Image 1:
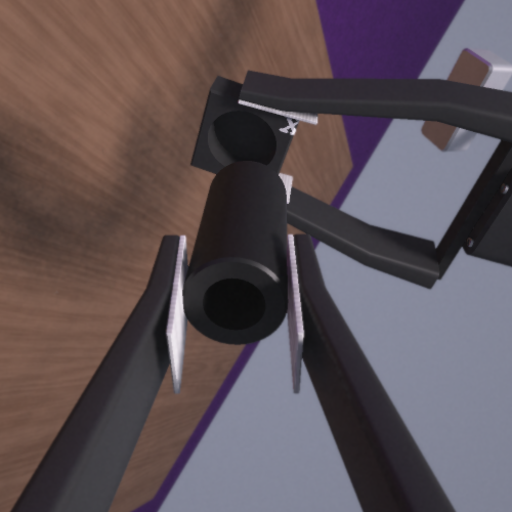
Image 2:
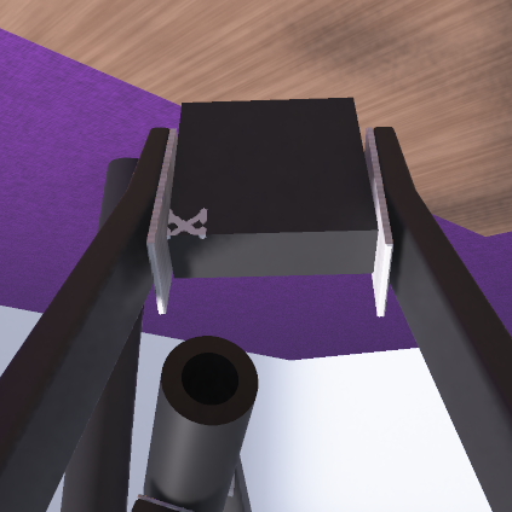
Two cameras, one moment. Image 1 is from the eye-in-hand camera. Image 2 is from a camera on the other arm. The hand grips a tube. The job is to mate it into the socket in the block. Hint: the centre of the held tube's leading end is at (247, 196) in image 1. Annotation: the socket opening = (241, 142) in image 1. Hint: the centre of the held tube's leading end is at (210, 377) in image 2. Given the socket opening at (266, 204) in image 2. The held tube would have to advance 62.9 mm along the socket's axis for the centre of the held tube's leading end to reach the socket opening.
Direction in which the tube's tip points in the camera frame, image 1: [0.08, -0.44, 0.90]
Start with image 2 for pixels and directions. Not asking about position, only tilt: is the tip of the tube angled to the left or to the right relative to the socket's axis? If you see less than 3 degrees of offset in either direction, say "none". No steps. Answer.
Right
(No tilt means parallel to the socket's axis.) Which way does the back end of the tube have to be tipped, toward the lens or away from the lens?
Away from the lens
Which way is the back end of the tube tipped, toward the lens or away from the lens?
Toward the lens
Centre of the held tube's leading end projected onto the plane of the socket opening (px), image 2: (190, 242)
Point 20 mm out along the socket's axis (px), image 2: (268, 254)
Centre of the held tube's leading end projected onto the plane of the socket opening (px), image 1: (275, 118)
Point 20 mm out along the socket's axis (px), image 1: (232, 164)
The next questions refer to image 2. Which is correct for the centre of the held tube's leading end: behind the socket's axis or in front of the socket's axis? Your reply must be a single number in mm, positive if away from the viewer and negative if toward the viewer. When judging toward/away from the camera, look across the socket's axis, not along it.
-9.6
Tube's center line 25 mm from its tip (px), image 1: (243, 229)
